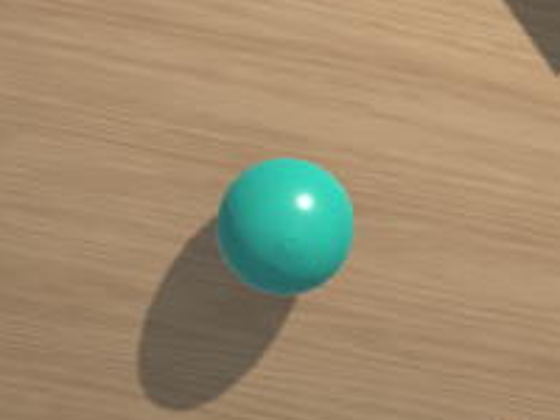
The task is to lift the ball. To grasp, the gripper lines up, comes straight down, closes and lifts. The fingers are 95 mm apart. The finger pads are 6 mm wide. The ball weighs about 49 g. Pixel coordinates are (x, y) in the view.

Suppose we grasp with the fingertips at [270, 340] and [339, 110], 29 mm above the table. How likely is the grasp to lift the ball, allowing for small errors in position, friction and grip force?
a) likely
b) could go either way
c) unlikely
a
